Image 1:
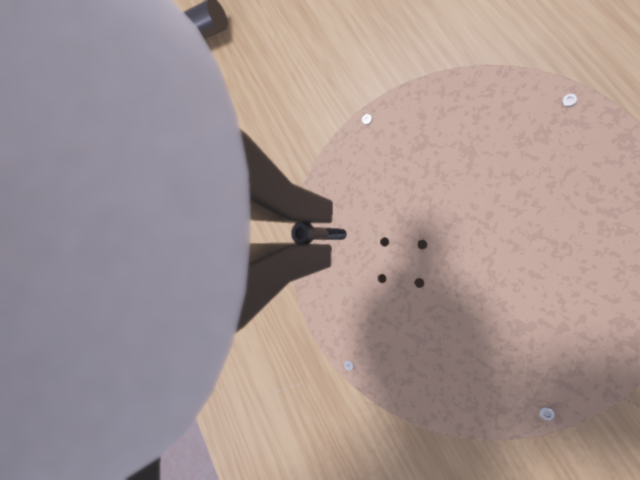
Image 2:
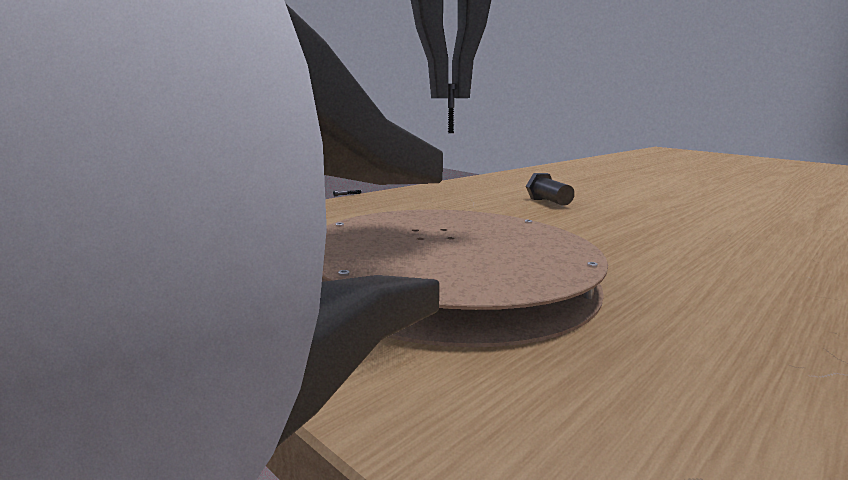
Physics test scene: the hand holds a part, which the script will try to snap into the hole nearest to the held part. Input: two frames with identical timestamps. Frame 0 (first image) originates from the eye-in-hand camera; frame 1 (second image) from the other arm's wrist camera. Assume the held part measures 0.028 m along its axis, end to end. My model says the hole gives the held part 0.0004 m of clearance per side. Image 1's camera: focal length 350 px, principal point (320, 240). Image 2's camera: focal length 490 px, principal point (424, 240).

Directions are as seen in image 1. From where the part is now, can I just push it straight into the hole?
Not yet. Tilt the part's back end 2° toward the top of the picture, pivoting on its tip. Move the part 1.0 mm toward the bottom of the picture and 2.4 mm to the far side. Then guide it straight in.
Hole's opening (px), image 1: (384, 241)
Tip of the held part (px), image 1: (341, 234)
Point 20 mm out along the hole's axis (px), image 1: (371, 240)
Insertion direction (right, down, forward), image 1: [0.45, 0.04, 0.89]
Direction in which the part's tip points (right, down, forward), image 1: [0.46, 0.00, 0.89]
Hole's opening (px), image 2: (443, 229)
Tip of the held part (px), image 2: (450, 133)
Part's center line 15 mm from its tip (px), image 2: (451, 106)
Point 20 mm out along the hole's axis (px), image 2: (445, 198)
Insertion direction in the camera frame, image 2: [-0.03, 0.96, 0.29]
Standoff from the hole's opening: 59.5 mm
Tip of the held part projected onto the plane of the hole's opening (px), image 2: (446, 230)
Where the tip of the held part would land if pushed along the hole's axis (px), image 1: (389, 240)
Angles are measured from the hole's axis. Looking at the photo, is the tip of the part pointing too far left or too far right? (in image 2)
It's pointing too far right.
